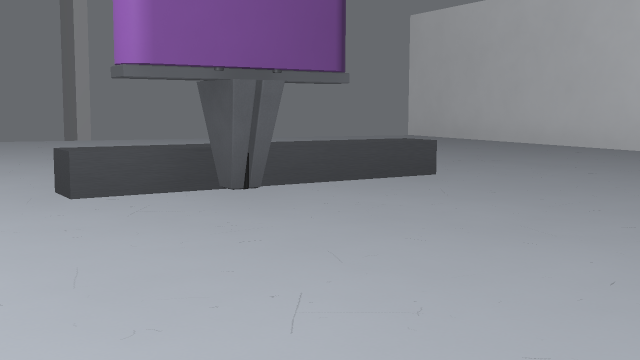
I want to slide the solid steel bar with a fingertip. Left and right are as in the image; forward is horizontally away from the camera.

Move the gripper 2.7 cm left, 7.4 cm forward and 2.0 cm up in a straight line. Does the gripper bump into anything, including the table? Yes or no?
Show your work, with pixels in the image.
Path of the gripper's tip: [240, 187] to [211, 143]
Height above the table: 0.5 cm to 2.5 cm
After 3.0 cm, a finger hits the solid steel bar at [206, 147].
Answer: Yes
